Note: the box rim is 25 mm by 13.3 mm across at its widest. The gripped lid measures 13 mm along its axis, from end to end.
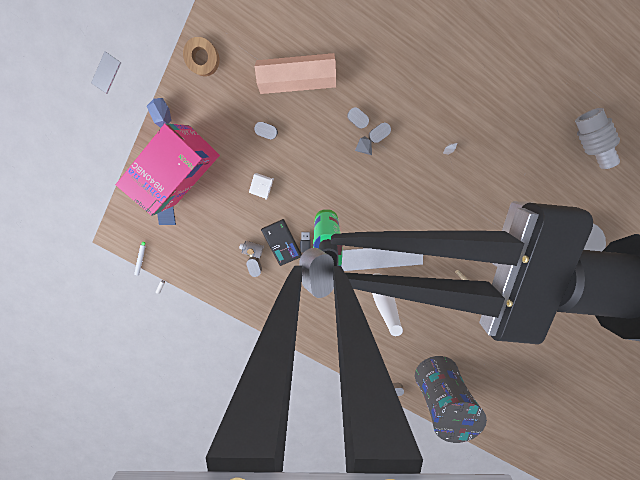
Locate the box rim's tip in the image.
(328, 265)
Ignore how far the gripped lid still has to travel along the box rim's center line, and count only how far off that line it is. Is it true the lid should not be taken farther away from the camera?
No
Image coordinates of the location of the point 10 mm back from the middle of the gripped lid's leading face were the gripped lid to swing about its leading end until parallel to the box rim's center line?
(311, 276)
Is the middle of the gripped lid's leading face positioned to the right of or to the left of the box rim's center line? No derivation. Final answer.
left
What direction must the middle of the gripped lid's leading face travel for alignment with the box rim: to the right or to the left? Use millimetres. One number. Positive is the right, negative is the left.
10.5
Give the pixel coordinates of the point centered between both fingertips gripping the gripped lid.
(317, 271)
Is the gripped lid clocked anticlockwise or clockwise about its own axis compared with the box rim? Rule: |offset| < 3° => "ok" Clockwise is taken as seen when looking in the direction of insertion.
anticlockwise
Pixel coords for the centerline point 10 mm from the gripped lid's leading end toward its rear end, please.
(320, 274)
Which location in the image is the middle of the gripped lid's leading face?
(312, 268)
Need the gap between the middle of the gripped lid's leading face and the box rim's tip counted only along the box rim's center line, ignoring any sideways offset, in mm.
11.5 mm
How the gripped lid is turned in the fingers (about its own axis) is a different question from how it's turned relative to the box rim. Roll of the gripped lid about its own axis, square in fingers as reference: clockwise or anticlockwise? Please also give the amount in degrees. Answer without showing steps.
anticlockwise, 7°
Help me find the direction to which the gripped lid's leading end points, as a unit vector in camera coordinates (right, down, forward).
[-0.51, -0.31, 0.80]
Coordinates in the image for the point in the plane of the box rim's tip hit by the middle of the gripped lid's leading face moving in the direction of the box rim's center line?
(312, 261)
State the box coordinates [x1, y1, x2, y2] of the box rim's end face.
[318, 248, 338, 282]
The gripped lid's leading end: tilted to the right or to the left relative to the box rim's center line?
left
